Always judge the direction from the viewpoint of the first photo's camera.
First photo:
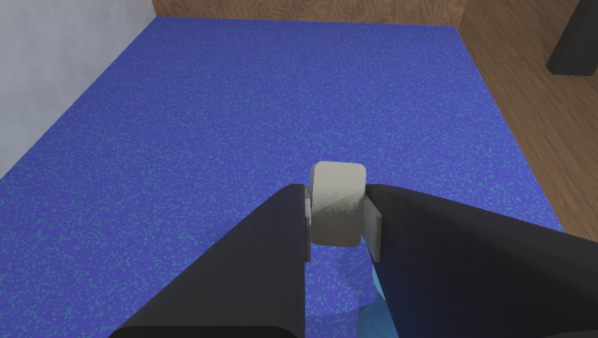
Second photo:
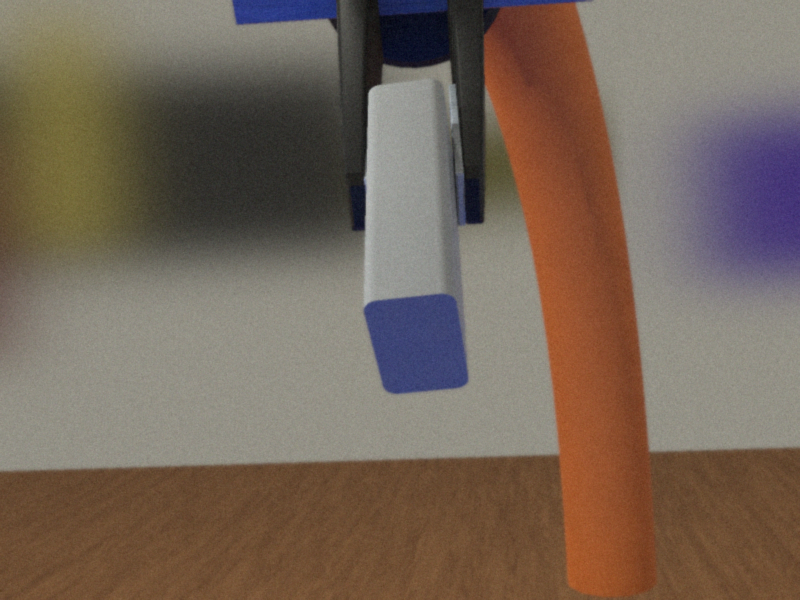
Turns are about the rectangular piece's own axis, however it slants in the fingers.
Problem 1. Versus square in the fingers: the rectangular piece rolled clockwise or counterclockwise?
clockwise

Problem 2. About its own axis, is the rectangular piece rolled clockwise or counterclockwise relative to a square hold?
clockwise
